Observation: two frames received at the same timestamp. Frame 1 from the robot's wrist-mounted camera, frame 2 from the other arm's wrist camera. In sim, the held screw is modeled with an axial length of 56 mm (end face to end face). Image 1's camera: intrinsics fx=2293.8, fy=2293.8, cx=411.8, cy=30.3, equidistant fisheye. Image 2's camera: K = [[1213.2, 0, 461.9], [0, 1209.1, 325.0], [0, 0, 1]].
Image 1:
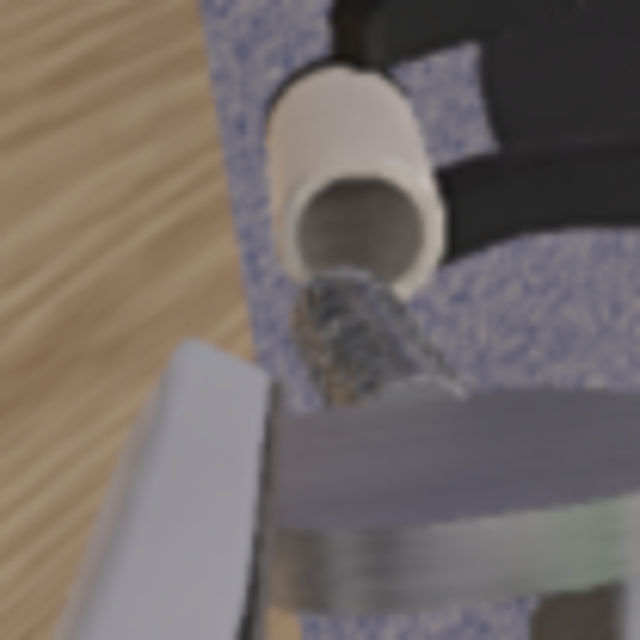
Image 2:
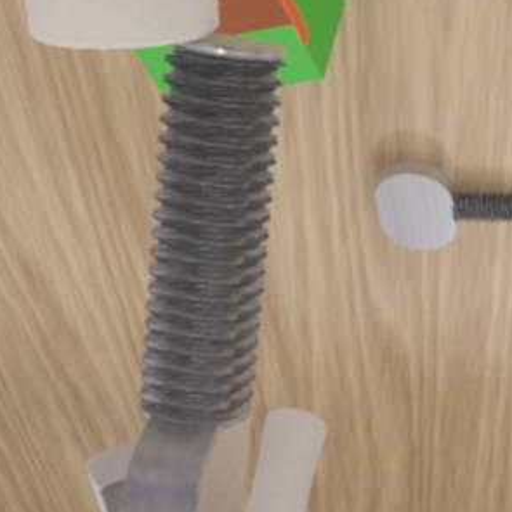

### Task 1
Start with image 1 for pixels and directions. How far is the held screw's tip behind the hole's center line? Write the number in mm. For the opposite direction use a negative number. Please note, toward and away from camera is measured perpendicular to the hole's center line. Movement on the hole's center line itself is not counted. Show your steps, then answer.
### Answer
Image 1: tip at [344, 321], hole at [360, 234]
Image 2: tip at [227, 40], hole at [126, 32]
Let g be the gap along the axis, d the offset away from image 1's camera, and s the offset to the right in image 1
s ≈ -2.6 mm
In image 1 it looks 7.0 mm out along the axis: 0.39 g + 0.92 d + 0.02 s = 7.0
In image 2 it looks 1.0 mm out along the axis: 0.99 g + 0.06 d + 0.16 s = 1.0
Solving: g = 1.0 mm, d = 7.2 mm
Answer: 7.2
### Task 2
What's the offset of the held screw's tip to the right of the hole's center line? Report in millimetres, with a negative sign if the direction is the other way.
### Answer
-2.6
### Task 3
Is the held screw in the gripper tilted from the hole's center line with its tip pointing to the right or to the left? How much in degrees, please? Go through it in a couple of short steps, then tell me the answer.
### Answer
Tip at [344, 321]
50 mm back along its center line: [473, 526]
If it were straight, that would be at [396, 633]
The difference has a component of 94.3 px to the right
At about 15.35 px/mm, that's 94.3 / 15.35 = 6.1 mm
Its back end leans asin(6.1 / 50) = 7° that way, so its tip points to the left
Answer: Left, 7°
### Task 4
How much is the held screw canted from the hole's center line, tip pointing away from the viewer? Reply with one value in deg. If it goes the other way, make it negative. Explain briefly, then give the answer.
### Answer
Tip at [344, 321]
50 mm back along its center line: [473, 526]
If it were straight, that would be at [396, 633]
The difference has a component of 85.2 px toward the viewer
At about 12.97 px/mm, that's 85.2 / 12.97 = 6.6 mm
Its back end leans asin(6.6 / 50) = 8° that way, so its tip points away from the viewer
Answer: 8
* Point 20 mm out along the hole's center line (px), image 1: [379, 333]
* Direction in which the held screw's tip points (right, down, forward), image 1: [-0.19, -0.15, 0.97]
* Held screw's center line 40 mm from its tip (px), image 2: [188, 489]
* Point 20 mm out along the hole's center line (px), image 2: [152, 269]
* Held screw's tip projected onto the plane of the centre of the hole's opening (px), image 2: [226, 28]
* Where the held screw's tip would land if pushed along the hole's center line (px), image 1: [344, 316]
